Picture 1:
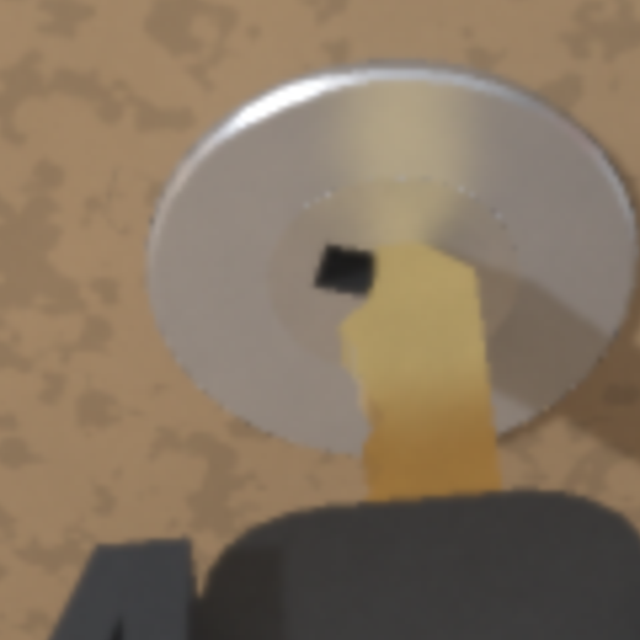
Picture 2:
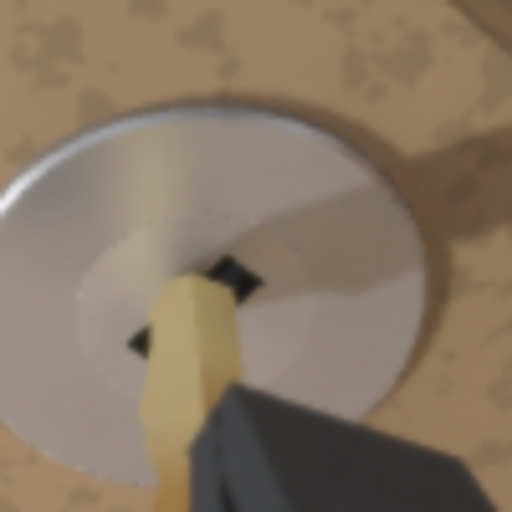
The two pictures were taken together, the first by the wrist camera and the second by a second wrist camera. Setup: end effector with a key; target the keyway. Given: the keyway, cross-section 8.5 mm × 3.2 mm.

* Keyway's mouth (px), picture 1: [393, 278]
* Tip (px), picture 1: [399, 263]
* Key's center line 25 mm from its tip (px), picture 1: [425, 566]
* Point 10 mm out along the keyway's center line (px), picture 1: [401, 396]
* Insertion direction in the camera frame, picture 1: [0.00, -0.55, 0.84]
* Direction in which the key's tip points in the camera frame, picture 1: [0.00, -0.51, 0.86]
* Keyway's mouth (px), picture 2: [194, 313]
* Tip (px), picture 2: [179, 303]
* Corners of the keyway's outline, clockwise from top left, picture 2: [124, 344], [227, 253], [266, 281], [163, 371]
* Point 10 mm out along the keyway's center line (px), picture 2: [211, 423]
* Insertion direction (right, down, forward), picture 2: [-0.04, -0.53, 0.85]
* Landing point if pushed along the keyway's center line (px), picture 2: [178, 301]
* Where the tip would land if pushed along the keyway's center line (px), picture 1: [399, 260]
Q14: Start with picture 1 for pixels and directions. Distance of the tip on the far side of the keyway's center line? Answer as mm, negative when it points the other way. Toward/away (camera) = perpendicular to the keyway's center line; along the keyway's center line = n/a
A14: -1.2
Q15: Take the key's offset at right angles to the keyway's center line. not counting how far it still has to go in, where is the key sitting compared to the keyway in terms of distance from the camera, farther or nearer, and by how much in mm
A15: nearer, 1.2 mm
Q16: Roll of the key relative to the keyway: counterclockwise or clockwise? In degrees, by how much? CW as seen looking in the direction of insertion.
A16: Counterclockwise, 19 degrees
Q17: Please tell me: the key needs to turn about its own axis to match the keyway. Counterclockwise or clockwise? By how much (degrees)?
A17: Clockwise, 19 degrees
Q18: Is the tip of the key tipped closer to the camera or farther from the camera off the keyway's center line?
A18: Farther
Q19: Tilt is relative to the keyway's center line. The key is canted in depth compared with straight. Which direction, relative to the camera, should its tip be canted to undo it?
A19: Toward the camera
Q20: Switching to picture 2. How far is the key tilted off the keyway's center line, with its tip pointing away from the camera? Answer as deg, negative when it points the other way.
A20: 2
